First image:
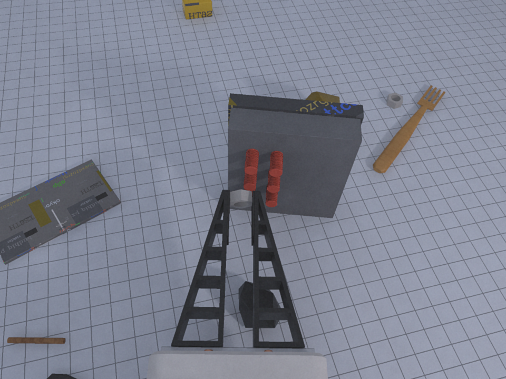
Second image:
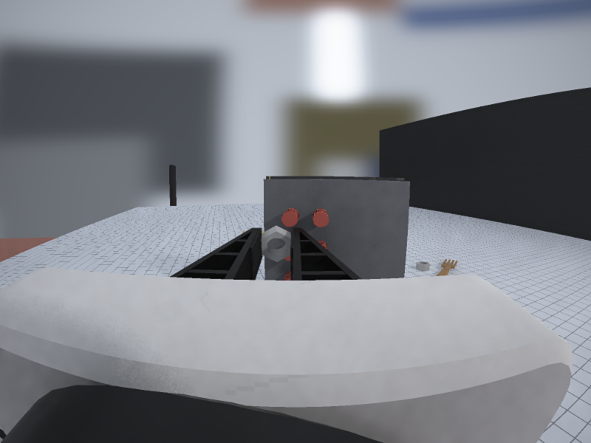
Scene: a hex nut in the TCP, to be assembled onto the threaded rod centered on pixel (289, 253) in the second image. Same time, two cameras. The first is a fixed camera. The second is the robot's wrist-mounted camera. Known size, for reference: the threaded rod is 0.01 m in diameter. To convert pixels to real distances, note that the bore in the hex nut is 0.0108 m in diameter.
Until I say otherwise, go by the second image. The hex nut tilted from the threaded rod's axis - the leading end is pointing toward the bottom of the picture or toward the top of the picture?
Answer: up
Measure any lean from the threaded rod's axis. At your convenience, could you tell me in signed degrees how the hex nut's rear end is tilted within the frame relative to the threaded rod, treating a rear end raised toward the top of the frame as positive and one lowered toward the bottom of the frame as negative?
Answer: -13°
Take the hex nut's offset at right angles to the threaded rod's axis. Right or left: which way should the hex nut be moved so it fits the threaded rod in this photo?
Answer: right
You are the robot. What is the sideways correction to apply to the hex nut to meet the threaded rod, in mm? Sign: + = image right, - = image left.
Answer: +6 mm
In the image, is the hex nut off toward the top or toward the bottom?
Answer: Top
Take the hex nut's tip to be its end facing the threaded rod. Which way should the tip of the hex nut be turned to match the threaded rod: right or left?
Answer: Right
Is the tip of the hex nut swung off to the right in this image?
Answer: No.
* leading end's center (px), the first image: (240,193)
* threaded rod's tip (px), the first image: (249,187)
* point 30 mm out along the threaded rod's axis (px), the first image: (246,220)
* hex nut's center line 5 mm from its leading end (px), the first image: (241,200)
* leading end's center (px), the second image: (276,240)
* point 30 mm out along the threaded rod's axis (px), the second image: (283,267)
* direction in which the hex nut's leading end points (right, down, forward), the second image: [-0.06, -0.36, 0.93]
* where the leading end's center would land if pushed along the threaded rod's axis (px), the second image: (279,235)
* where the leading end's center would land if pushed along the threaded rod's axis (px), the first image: (242,178)
